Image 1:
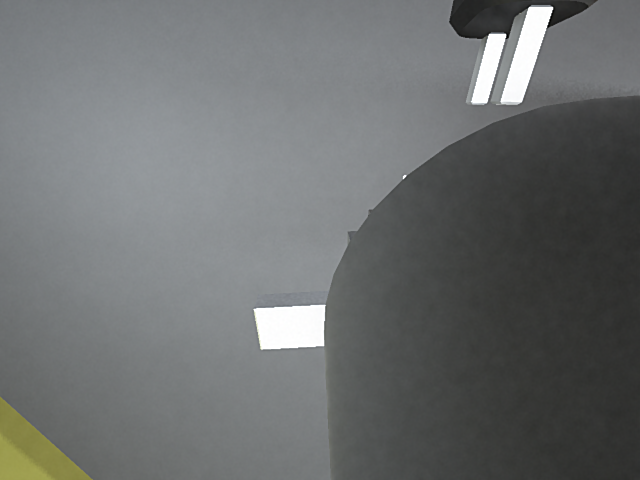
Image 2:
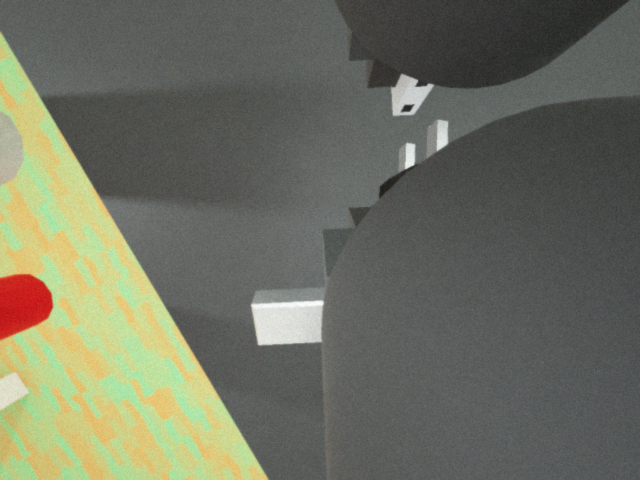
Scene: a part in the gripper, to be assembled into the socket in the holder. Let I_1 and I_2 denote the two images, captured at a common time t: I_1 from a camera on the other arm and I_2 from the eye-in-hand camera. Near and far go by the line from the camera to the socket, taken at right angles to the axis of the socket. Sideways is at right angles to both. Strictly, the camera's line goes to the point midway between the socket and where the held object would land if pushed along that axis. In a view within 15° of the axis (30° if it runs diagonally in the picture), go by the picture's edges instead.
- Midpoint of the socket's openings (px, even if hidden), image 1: (432,187)
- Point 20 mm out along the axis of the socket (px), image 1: (440,125)
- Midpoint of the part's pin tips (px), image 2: (420,135)

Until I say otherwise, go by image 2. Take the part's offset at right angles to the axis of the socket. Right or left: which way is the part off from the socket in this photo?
It's off to the right.

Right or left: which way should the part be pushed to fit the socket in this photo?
It should be pushed to the left.
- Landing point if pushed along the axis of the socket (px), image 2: (416,73)
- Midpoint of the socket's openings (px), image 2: (414,96)
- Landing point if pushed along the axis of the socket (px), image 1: (468,201)

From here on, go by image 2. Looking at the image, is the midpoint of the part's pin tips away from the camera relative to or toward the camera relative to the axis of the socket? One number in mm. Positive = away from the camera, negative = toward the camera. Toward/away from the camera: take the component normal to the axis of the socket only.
-17.0

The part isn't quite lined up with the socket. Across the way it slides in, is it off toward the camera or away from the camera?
toward

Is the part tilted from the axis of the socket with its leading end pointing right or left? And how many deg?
5° right

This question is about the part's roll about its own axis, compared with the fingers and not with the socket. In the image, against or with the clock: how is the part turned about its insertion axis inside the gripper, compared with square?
with the clock

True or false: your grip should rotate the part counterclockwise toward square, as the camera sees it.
True
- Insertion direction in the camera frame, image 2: [-0.04, -1.00, 0.05]
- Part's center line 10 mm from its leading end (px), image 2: (419,159)

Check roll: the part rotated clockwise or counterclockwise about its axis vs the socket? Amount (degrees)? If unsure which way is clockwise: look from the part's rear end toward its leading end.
11° clockwise

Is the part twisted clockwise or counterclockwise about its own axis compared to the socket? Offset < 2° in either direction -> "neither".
Clockwise
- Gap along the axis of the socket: 25.8 mm
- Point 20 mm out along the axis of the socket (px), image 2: (417,137)

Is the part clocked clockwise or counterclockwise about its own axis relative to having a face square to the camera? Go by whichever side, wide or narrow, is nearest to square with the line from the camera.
Clockwise
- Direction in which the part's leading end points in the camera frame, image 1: [-0.05, 0.89, 0.45]
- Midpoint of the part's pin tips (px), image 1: (487,104)
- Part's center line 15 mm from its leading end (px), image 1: (508,31)

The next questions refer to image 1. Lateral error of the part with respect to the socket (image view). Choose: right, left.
Right

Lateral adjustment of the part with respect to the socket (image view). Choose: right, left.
Left
